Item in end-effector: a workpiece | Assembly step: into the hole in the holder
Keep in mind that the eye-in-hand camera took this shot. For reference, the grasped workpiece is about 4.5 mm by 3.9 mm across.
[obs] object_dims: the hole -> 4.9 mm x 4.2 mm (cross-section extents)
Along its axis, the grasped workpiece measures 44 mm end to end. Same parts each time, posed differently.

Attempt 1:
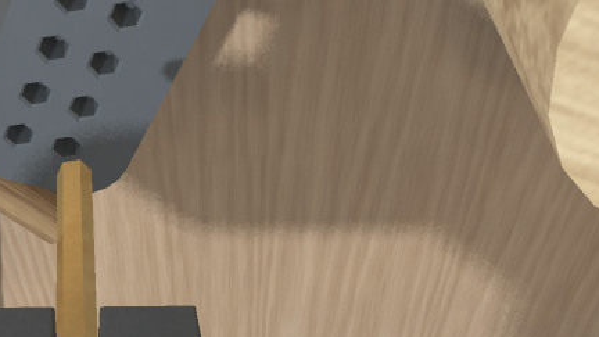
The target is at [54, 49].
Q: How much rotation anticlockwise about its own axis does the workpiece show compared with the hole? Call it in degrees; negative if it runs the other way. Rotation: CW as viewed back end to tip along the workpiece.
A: -0.7
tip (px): [74, 171]
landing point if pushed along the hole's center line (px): [73, 41]

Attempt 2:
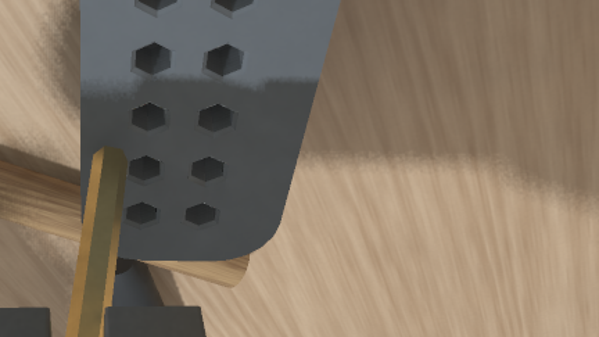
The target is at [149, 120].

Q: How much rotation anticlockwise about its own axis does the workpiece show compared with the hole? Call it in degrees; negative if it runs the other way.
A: 20.6
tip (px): [110, 156]
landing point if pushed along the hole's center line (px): [110, 145]

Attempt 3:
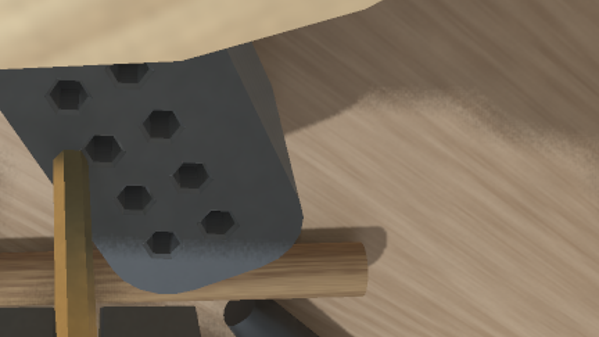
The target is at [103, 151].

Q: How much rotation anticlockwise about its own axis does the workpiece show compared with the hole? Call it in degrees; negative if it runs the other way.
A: -4.6
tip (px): [70, 159]
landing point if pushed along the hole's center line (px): [71, 151]

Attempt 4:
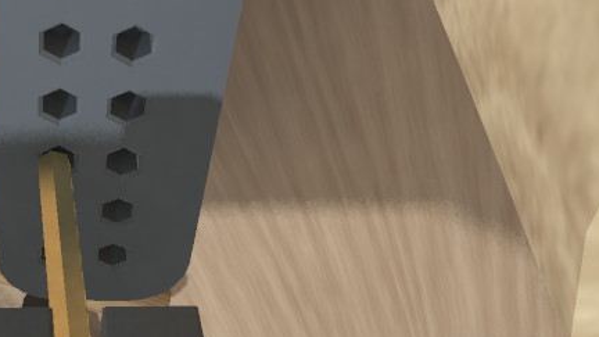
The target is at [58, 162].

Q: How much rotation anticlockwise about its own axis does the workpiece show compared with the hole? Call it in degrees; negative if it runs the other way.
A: 10.6
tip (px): [53, 162]
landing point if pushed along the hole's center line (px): [54, 156]

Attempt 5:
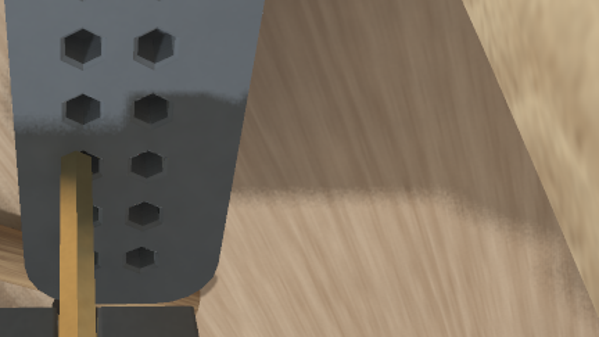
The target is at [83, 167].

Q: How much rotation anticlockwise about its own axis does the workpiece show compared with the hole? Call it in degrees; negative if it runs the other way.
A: 0.0
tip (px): [76, 162]
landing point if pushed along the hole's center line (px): [76, 161]

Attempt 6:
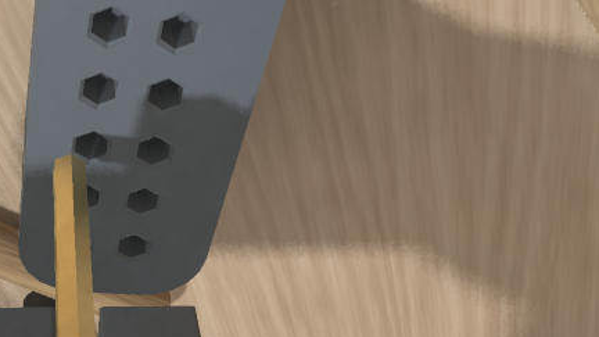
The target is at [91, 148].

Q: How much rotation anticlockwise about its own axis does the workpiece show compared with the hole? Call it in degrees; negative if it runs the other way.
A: -0.7
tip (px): [69, 165]
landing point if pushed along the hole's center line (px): [69, 145]

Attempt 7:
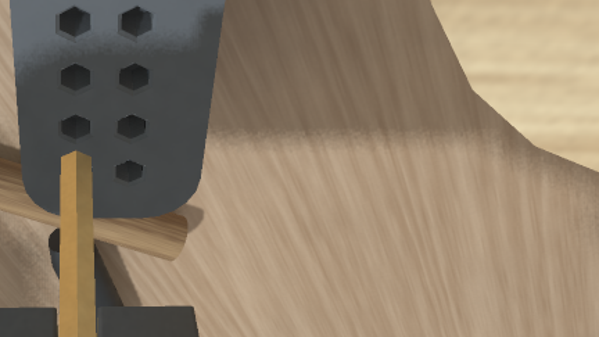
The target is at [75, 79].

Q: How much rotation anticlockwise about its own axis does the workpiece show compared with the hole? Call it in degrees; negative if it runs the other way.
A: 0.0
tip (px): [76, 162]
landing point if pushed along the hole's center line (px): [75, 79]
